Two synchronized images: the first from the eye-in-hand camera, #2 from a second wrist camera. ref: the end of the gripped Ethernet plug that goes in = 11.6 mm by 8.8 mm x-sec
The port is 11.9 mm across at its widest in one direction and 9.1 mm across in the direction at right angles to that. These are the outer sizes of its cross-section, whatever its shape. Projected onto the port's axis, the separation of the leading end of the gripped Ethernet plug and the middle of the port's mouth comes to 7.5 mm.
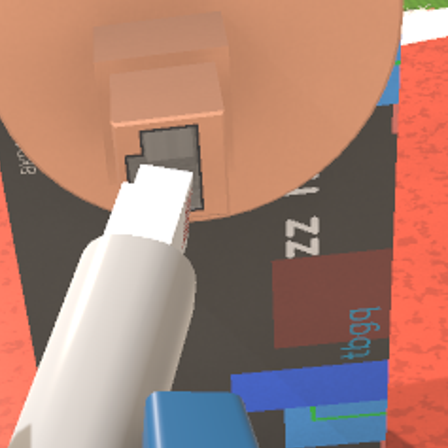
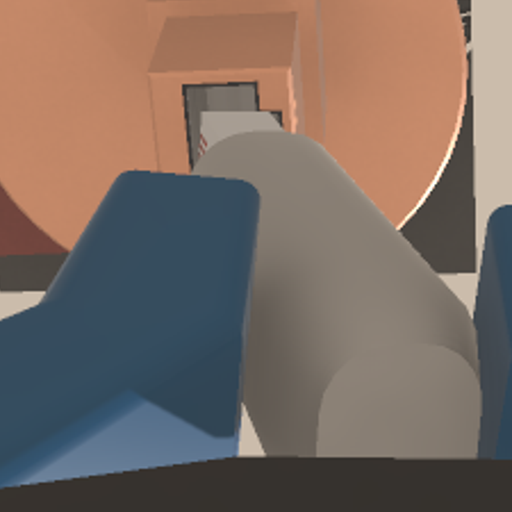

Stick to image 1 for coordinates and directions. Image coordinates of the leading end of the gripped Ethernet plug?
[165, 203]
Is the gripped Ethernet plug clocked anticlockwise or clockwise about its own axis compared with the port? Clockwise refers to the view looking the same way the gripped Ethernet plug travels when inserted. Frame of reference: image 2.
Clockwise
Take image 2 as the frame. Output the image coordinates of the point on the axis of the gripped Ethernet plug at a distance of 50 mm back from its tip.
[369, 387]
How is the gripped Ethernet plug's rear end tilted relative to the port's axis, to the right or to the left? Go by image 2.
Right
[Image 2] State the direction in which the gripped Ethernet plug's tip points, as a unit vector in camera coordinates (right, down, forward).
[-0.26, -0.17, 0.95]
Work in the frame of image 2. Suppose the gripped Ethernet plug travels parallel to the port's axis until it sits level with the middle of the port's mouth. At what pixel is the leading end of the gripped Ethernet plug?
[237, 135]
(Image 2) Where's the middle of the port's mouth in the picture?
[224, 139]
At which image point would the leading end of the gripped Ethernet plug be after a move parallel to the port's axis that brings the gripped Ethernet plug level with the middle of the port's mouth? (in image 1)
[162, 175]
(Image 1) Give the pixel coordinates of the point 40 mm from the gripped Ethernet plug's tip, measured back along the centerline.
[85, 440]
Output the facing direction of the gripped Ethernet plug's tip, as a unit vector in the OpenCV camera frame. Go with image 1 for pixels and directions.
[0.27, -0.73, 0.62]
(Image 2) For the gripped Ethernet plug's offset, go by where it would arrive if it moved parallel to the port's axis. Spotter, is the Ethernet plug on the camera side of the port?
Yes
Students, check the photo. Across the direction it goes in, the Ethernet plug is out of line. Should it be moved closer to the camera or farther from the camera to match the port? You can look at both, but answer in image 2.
Farther
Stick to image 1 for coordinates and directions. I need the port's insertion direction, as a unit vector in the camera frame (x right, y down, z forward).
[0.03, -0.62, 0.79]
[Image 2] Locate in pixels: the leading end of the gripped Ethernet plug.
[231, 168]
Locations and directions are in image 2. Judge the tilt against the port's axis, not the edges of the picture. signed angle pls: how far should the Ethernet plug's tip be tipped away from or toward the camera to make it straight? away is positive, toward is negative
-13°
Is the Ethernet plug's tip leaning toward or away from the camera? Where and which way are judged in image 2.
It's leaning away from the camera.
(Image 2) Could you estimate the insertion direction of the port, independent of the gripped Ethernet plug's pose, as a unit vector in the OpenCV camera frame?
[0.00, -0.35, 0.94]
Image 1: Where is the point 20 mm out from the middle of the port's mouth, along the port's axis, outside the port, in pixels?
[180, 250]
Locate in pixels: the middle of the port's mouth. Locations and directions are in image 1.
[172, 171]
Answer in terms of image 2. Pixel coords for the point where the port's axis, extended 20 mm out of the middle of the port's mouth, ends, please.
[205, 237]
